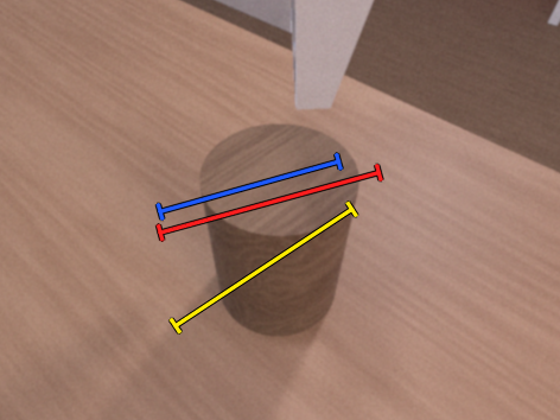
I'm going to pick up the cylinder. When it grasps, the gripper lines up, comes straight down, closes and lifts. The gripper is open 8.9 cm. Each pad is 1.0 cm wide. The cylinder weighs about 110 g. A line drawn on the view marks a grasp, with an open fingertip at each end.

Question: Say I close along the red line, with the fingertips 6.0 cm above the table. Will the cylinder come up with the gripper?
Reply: Yes.
